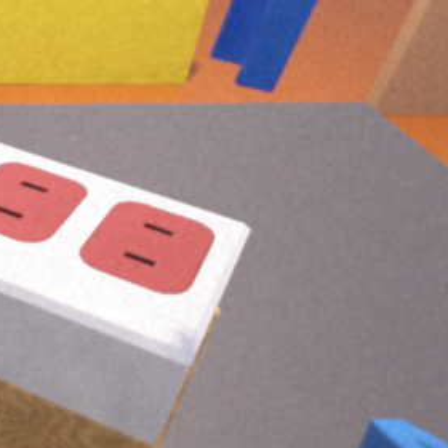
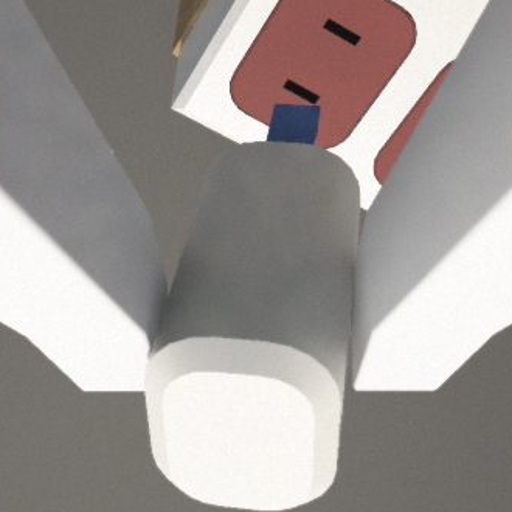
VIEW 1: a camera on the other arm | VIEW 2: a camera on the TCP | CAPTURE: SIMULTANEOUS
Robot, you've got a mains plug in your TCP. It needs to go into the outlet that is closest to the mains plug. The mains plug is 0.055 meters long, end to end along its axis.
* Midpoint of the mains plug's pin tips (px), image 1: [239, 74]
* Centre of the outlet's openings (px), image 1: [149, 243]
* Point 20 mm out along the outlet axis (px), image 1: [175, 154]
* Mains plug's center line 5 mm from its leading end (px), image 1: [253, 41]
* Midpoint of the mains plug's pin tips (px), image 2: [297, 147]
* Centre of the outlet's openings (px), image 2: [321, 62]
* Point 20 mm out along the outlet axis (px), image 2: [328, 116]
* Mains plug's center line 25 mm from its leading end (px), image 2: [275, 257]
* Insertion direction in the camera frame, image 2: [0.02, -0.61, 0.79]
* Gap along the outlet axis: 36 mm
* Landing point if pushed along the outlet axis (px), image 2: [289, 44]
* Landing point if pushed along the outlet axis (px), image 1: [178, 254]
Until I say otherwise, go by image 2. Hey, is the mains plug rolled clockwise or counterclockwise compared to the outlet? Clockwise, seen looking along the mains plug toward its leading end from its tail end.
Counterclockwise
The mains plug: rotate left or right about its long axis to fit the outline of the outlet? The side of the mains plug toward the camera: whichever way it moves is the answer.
Right
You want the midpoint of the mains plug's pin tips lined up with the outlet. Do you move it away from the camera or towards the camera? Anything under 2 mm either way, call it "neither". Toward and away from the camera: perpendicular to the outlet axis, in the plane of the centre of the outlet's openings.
Away
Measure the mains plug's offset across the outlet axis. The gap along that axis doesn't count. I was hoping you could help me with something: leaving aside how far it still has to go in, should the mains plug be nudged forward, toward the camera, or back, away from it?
back
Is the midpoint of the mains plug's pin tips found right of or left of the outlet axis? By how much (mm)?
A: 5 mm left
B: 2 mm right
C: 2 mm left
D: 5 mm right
A
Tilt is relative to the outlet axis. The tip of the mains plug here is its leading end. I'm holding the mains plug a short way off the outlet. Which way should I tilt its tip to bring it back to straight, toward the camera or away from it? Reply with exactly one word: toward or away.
away
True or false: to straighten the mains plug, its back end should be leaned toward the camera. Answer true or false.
true
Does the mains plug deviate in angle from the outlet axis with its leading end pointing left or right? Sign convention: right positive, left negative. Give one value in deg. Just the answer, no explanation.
8
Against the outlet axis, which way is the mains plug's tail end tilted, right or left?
Left
